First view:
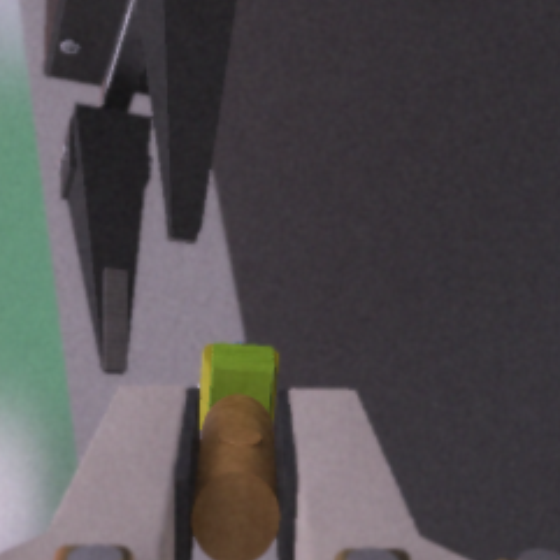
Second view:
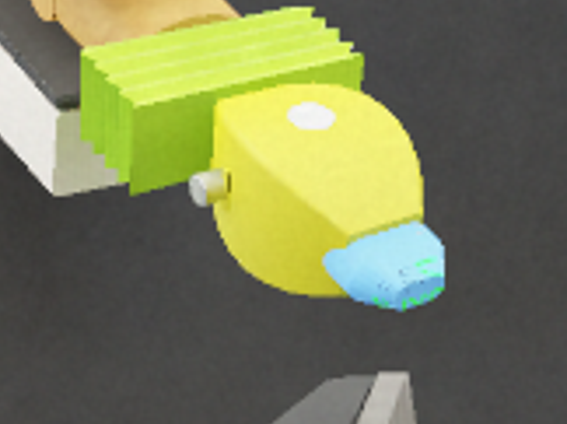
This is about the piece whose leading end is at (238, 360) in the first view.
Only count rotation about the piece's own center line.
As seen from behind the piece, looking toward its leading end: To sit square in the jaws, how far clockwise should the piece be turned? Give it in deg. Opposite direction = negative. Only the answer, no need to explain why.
-3
